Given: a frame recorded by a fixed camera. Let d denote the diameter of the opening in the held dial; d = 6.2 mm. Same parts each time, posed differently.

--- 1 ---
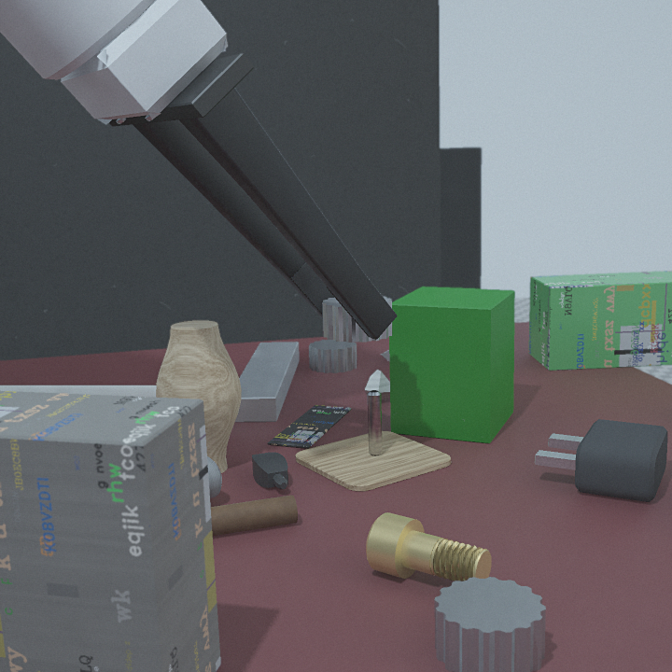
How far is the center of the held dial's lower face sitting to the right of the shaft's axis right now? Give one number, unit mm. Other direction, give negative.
-6.2
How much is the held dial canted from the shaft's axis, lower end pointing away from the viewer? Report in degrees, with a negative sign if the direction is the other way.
0
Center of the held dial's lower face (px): [357, 334]
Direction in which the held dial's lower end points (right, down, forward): [0.03, 0.98, 0.22]

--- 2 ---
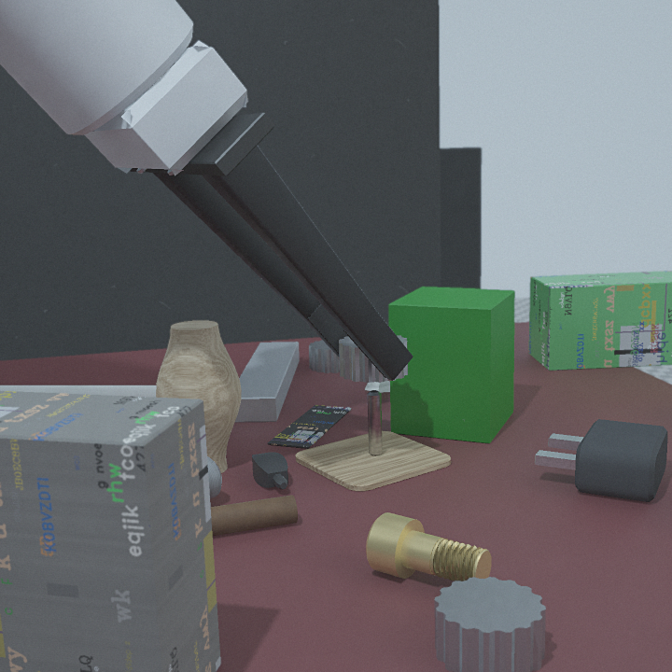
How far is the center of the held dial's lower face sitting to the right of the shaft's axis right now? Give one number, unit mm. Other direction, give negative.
0.0
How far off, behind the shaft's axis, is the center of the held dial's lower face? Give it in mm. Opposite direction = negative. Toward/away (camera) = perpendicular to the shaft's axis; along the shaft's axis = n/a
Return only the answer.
1.6
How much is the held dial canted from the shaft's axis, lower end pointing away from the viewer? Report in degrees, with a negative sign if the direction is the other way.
0
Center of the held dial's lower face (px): [373, 373]
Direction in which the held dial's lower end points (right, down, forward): [0.03, 0.98, 0.22]

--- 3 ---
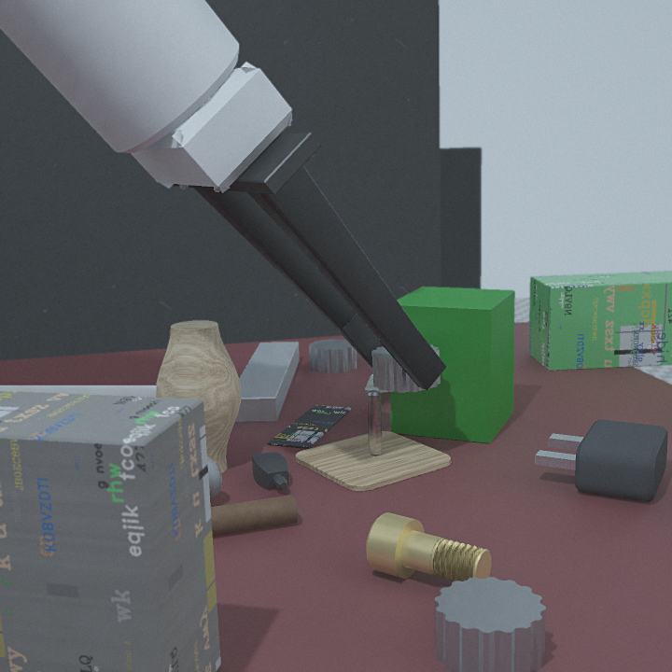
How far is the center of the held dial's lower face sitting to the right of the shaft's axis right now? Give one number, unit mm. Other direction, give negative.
14.1
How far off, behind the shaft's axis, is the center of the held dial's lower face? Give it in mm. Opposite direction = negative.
9.3
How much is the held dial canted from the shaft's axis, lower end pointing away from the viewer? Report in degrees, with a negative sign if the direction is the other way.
1
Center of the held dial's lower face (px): [406, 382]
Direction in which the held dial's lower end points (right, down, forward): [0.06, 0.97, 0.23]

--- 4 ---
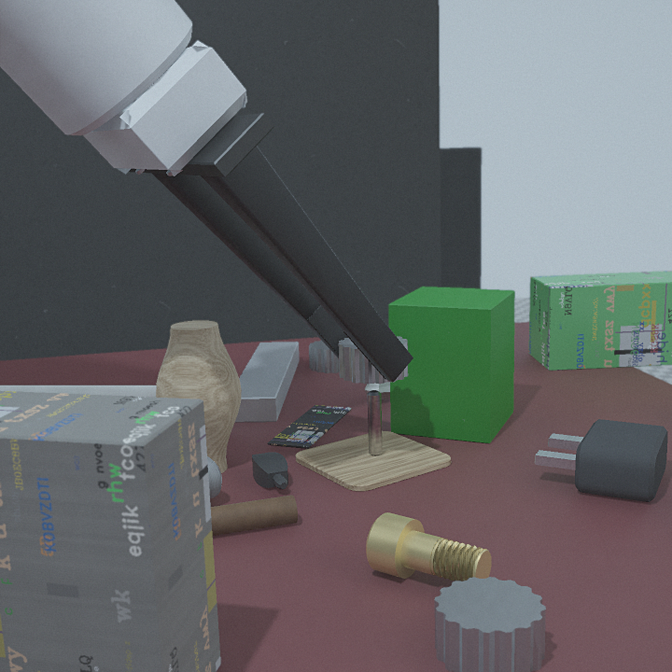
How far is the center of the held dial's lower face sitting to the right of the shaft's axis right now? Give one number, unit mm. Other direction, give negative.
0.0
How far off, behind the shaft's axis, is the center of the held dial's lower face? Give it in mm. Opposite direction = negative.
0.0
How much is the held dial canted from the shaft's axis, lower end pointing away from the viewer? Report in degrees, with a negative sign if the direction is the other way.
0
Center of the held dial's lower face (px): [373, 374]
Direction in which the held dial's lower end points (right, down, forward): [0.03, 0.98, 0.22]

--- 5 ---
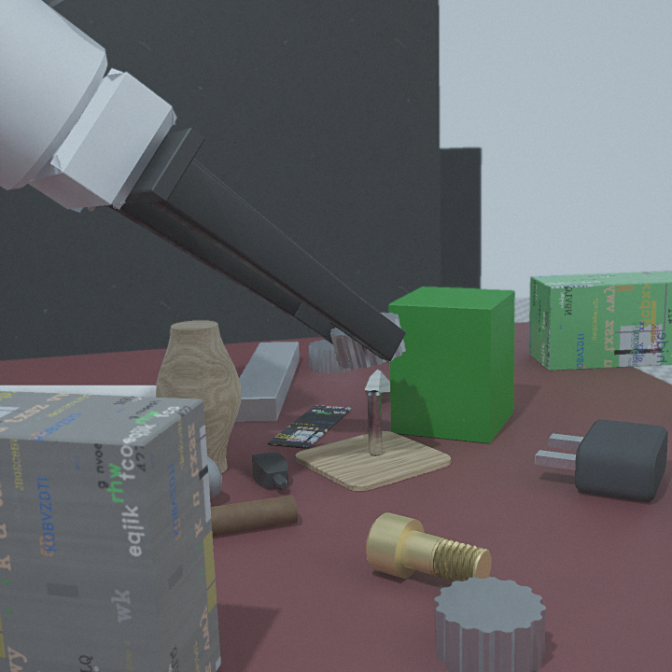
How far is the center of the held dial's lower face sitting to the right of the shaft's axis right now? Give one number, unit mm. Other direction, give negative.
-0.5
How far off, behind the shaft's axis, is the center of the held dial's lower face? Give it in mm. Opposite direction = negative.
-3.4
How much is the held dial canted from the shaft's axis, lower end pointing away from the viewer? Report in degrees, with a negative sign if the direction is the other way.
3
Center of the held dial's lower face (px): [372, 356]
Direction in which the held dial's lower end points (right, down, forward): [0.24, 0.94, 0.25]

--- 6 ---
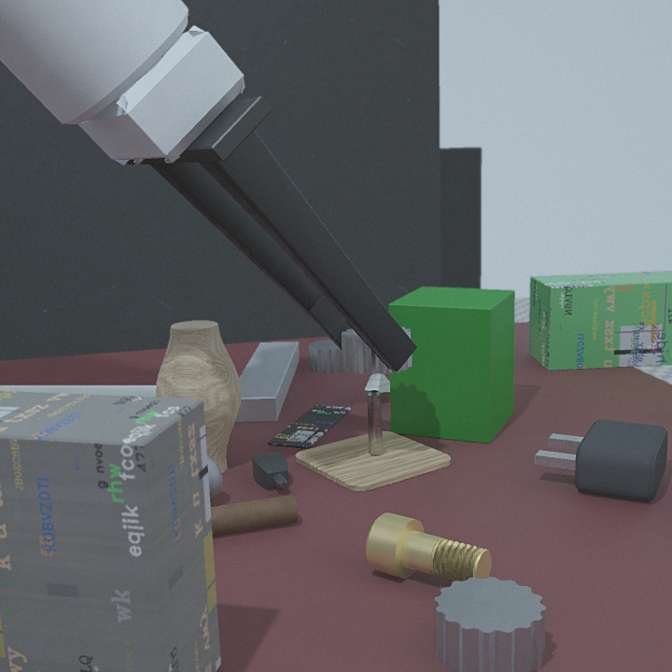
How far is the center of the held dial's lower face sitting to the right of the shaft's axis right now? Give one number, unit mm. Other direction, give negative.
1.7
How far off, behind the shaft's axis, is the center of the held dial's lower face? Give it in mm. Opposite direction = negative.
-3.0
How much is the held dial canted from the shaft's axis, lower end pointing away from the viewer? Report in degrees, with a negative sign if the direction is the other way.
-1
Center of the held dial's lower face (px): [377, 365]
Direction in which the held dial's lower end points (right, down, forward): [0.05, 0.98, 0.20]

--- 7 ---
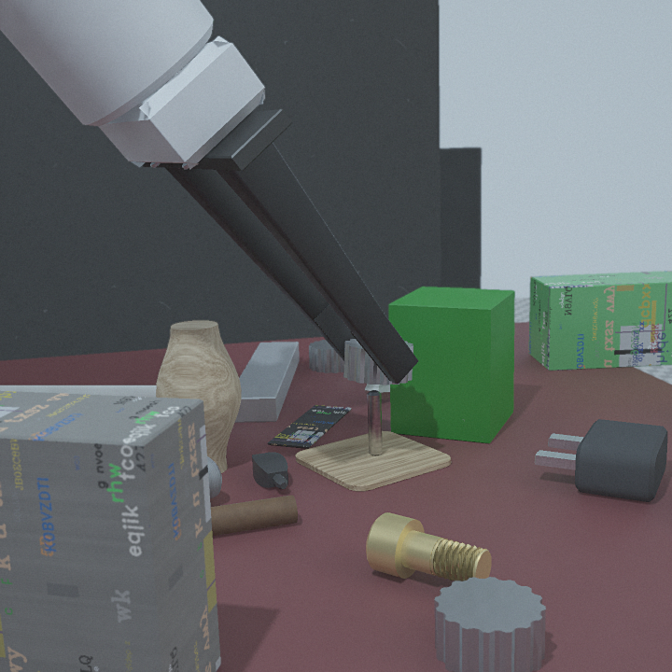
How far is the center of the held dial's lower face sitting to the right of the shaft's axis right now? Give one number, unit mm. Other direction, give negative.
1.6
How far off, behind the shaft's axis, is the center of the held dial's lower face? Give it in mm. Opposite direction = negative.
1.1
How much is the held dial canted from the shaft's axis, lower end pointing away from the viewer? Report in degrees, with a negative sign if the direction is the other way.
-2
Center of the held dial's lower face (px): [377, 377]
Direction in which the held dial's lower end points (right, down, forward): [-0.03, 0.98, 0.18]

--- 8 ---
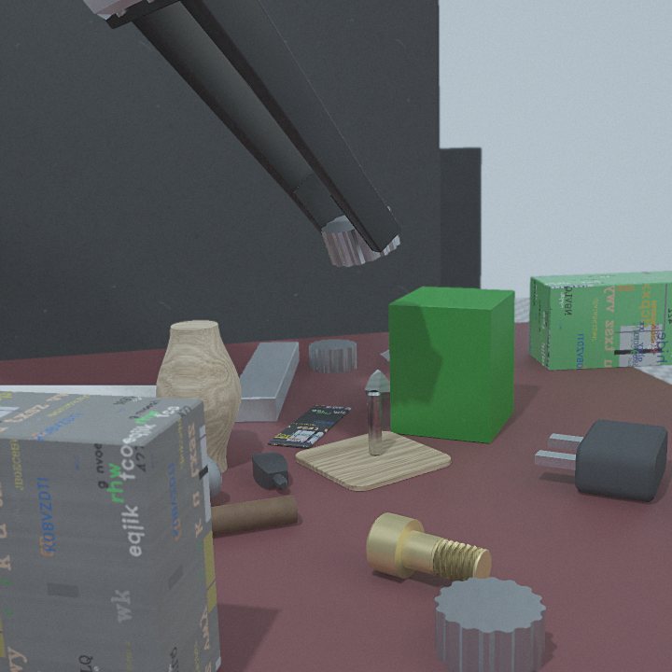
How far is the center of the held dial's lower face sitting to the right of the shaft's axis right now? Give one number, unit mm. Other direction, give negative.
-2.0
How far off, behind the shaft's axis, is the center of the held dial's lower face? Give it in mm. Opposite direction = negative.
-2.3
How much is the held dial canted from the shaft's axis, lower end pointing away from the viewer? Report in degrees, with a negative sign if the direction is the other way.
10
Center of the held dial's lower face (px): [366, 252]
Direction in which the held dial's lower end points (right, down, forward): [0.32, 0.88, 0.35]
